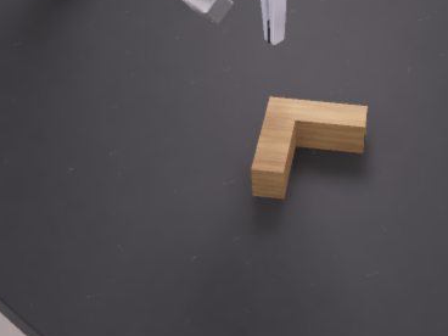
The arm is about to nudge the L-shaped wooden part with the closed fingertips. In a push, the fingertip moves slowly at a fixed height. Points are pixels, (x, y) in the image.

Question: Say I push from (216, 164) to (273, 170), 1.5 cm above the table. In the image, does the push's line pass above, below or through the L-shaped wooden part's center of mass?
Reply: Below it

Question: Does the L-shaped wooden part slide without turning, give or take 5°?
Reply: No.
